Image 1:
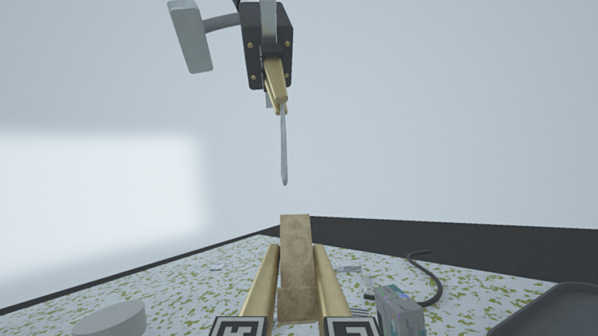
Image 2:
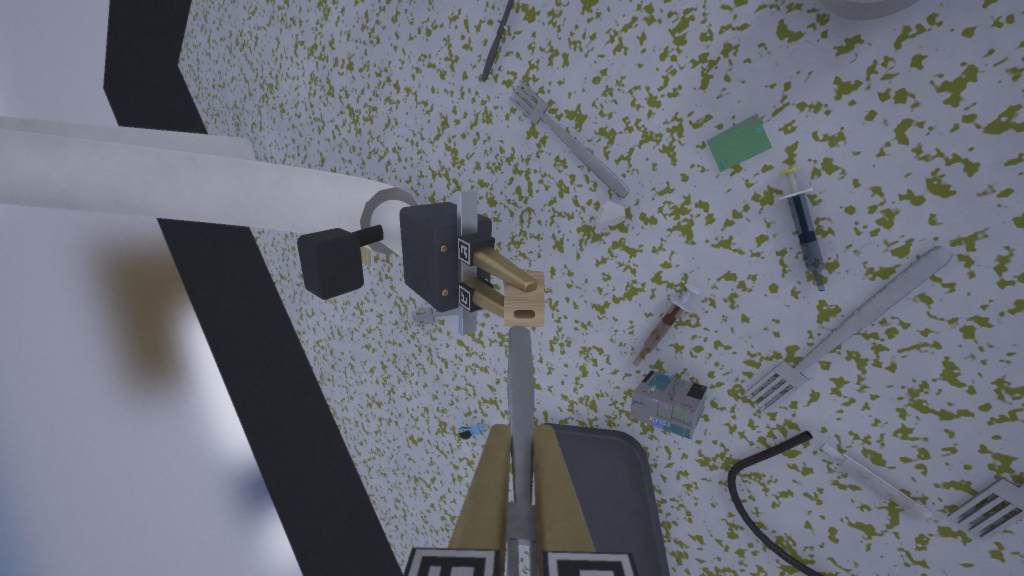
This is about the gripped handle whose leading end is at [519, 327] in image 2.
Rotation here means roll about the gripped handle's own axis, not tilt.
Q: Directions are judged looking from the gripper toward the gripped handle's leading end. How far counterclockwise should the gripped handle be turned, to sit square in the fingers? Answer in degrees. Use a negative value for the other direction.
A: 9

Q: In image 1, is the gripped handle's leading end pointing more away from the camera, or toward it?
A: toward
